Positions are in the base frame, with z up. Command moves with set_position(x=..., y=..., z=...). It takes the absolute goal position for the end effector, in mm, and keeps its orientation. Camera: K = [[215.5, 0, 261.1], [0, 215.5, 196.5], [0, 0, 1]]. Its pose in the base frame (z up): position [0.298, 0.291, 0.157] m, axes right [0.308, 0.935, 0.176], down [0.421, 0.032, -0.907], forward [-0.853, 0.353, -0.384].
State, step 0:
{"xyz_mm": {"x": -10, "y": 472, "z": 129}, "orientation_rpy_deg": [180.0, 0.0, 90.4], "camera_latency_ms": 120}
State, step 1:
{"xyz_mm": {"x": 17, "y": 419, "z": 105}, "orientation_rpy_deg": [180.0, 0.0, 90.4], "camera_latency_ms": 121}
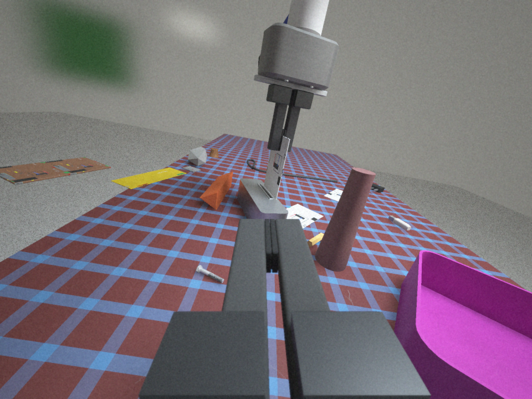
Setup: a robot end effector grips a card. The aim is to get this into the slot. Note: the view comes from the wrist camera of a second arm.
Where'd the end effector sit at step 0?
{"x": -10, "y": 472, "z": 129}
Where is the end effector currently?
{"x": 17, "y": 419, "z": 105}
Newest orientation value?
[180.0, 0.0, 90.4]
